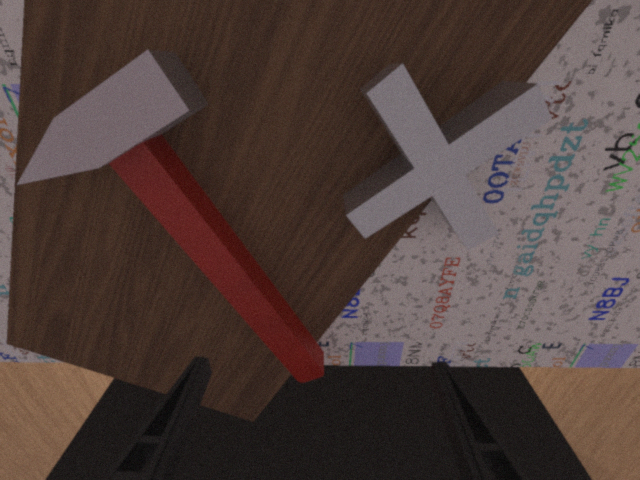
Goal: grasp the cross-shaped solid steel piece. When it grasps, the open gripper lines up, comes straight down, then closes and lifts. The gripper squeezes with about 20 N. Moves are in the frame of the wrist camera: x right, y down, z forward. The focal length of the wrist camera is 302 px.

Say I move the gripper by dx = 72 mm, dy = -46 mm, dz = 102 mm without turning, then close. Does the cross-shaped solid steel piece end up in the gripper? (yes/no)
no
